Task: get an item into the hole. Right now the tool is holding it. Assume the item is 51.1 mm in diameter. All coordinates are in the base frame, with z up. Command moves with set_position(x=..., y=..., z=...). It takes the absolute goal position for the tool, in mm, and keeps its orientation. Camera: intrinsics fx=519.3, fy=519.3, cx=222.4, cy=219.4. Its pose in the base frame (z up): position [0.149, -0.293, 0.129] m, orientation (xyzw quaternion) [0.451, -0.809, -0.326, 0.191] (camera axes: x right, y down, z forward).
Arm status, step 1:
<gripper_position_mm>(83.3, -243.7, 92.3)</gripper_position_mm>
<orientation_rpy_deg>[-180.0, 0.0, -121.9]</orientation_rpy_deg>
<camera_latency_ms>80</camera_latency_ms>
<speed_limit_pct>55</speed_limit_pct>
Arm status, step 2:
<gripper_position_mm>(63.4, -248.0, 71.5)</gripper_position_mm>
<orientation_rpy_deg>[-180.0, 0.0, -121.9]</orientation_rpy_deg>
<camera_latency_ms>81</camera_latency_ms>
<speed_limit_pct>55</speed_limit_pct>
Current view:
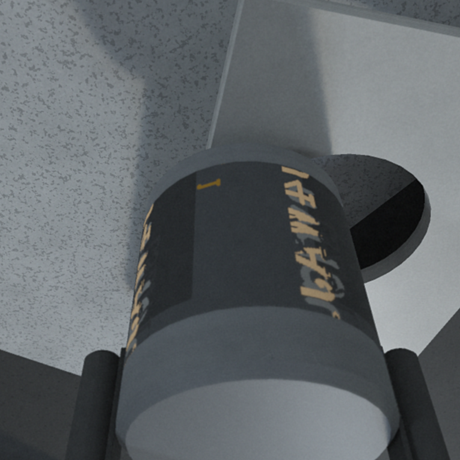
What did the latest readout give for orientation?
[-180.0, 0.0, -121.9]
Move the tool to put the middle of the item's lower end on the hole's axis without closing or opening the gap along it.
set_position(x=41.4, y=-264.3, z=71.5)
